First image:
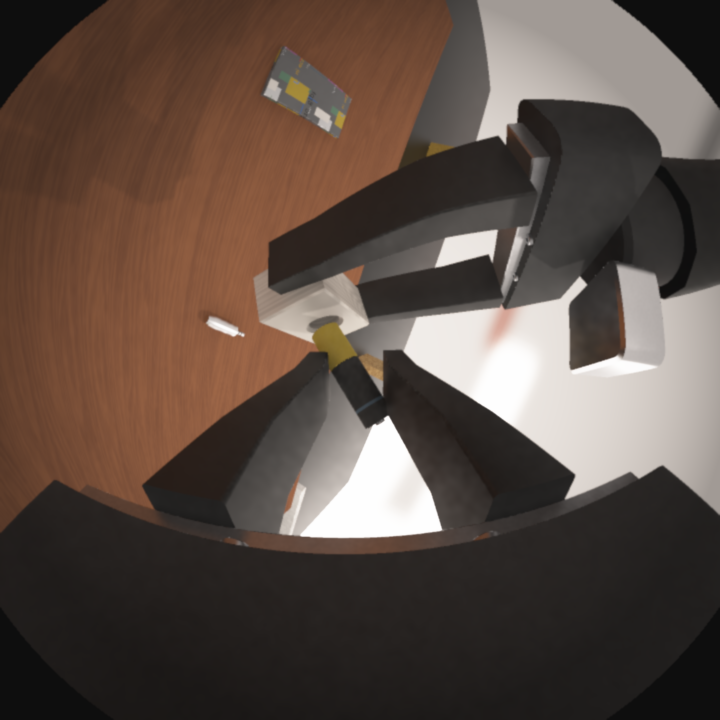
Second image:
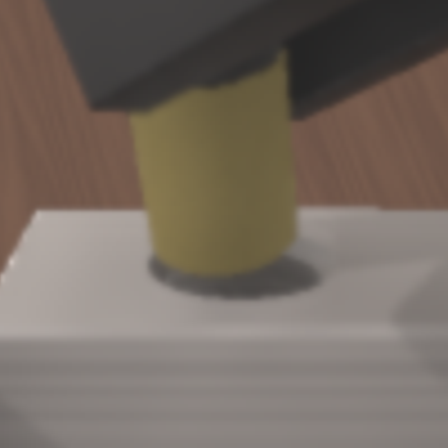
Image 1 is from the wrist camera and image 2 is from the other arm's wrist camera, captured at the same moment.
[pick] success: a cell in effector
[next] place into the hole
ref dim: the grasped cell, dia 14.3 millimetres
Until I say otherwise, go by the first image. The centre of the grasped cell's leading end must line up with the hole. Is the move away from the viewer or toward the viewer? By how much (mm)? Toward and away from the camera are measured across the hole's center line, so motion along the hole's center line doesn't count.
2 mm toward
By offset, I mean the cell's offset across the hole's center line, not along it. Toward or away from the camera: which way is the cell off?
Away from the camera
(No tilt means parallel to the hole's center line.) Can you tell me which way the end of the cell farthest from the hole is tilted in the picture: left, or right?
Right
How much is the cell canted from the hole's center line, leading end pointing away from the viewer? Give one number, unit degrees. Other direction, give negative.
1
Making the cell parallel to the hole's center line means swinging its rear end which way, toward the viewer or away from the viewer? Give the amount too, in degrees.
1° away
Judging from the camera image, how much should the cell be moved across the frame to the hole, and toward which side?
1 mm toward the right
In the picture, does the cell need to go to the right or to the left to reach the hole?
It needs to go to the right.
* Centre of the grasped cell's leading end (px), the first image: (324, 331)
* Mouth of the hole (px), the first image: (324, 324)
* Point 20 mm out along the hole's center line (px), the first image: (335, 364)
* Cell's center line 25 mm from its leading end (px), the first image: (350, 374)
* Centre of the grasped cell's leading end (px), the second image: (225, 235)
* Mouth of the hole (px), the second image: (243, 262)
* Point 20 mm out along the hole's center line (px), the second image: (241, 56)
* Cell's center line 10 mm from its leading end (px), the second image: (213, 145)
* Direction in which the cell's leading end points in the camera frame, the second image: [0.08, 0.76, 0.64]
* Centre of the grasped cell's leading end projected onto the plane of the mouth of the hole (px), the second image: (225, 255)
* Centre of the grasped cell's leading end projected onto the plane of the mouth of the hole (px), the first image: (323, 327)
